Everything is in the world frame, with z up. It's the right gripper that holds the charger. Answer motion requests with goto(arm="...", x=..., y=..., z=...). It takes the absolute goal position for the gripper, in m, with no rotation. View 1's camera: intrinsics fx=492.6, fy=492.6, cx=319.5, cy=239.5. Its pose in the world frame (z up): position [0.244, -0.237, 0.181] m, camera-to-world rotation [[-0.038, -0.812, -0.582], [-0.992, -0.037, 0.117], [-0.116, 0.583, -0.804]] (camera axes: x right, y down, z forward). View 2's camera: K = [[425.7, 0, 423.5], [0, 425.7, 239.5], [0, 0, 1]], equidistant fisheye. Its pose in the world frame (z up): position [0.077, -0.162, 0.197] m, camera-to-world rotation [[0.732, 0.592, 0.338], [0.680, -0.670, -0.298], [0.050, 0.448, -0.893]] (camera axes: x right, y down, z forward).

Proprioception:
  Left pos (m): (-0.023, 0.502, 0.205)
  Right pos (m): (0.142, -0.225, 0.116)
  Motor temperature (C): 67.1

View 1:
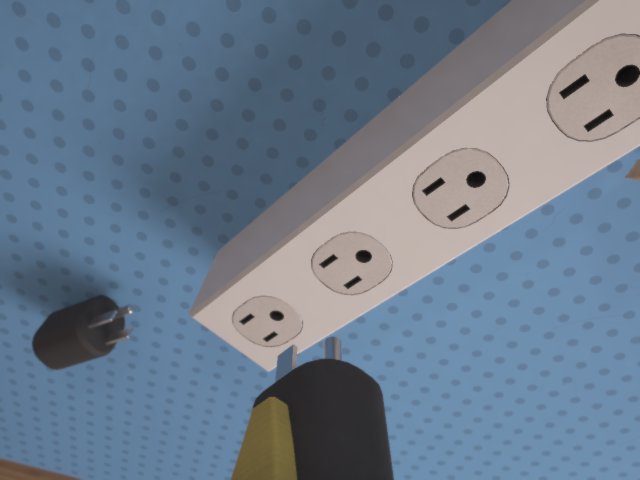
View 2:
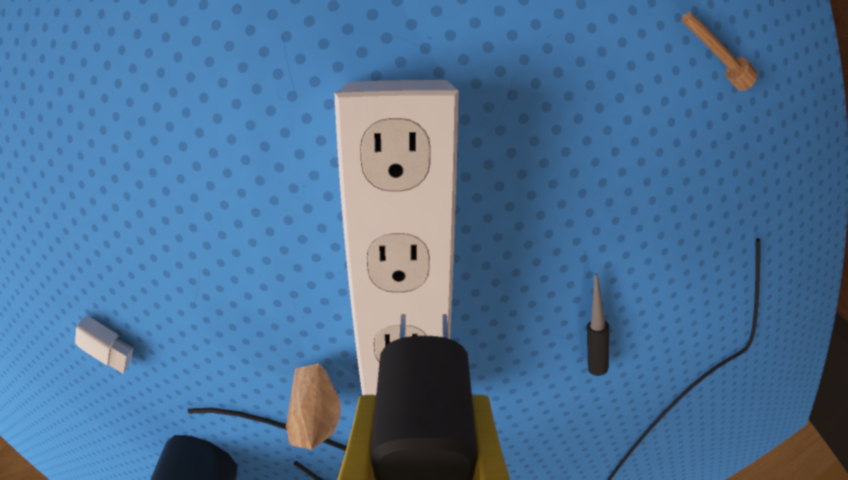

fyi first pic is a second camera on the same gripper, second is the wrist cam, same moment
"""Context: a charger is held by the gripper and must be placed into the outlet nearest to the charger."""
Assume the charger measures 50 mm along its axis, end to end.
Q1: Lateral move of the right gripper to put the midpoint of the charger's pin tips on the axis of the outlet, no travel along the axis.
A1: goto(arm="right", x=0.137, y=-0.231, z=0.116)
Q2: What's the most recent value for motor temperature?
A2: 67.1 C
